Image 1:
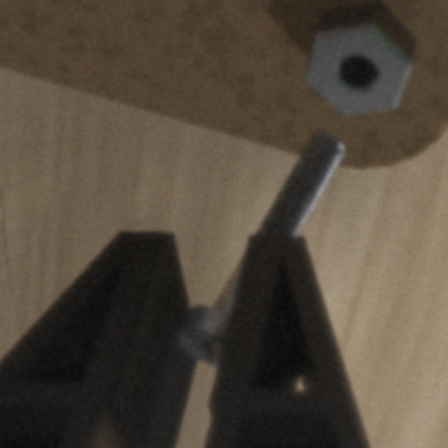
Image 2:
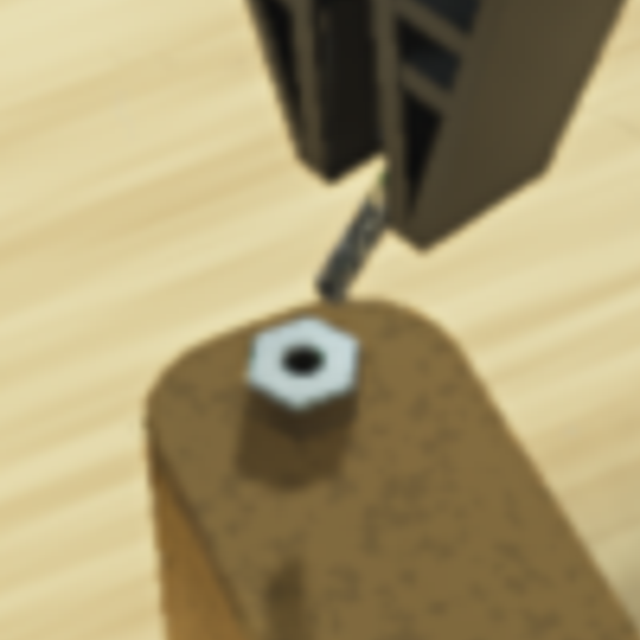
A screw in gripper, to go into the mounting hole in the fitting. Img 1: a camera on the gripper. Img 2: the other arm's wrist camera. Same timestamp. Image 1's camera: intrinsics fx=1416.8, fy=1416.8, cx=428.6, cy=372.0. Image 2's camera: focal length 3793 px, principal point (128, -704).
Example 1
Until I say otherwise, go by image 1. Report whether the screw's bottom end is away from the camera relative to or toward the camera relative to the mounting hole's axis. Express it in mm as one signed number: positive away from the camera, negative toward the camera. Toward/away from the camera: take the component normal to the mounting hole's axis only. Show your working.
Image 1: tip at (328, 143), mounting hole at (357, 74)
Image 2: tip at (328, 289), mounting hole at (303, 360)
Let g be the gap along the axis, d the offset away from image 1's camera, and s the offset to the right in image 1
s ≈ -1.2 mm
In image 1 it looks 5.9 mm out along the axis: 0.56 g + 0.83 d + 0.01 s = 5.9
In image 2 it looks 2.4 mm across the axis (right is positive): 0.9 d - 0.43 s = 2.4
Solving: g = 7.5 mm, d = 2.1 mm
So: 2.1
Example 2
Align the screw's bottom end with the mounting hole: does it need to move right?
Yes
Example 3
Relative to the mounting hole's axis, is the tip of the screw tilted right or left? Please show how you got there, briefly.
Tip at (328, 143)
20 mm back along its center line: (215, 339)
If it were straight, that would be at (294, 307)
The difference has a component of 73.6 px left
At about 13.61 px/mm, that's 73.6 / 13.61 = 5.4 mm
Its tail end leans asin(5.4 / 20) = 16° that way, so its tip points right
So: Right
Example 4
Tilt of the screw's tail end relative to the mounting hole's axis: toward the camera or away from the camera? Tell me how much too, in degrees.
Away, 21 deg
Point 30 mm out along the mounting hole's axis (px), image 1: (311, 313)
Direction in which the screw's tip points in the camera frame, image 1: [0.40, -0.82, 0.42]
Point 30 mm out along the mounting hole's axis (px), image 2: (281, 69)
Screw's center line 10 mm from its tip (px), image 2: (379, 208)
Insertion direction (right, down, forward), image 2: [0.08, 0.86, 0.50]
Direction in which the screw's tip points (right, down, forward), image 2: [-0.36, 0.76, 0.54]
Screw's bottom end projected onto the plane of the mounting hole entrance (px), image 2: (333, 360)
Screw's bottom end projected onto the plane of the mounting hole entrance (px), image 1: (338, 90)
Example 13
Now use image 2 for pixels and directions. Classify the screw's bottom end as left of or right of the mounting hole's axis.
Right
